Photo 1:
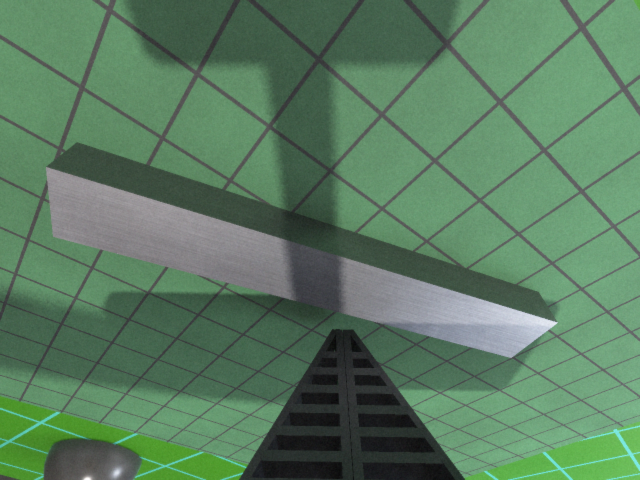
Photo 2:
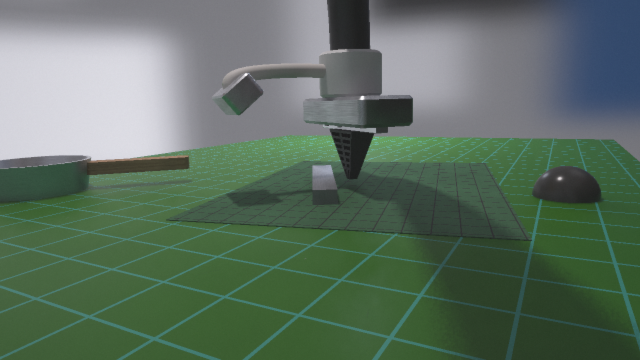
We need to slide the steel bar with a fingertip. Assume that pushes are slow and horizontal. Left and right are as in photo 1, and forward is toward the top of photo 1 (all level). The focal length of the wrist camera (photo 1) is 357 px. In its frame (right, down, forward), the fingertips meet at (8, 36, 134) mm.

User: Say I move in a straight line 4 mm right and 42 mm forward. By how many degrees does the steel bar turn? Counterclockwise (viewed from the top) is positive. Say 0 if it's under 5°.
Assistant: 19

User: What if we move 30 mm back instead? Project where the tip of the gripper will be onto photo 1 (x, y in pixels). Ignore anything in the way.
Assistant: (339, 377)

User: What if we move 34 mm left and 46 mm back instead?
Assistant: (263, 395)
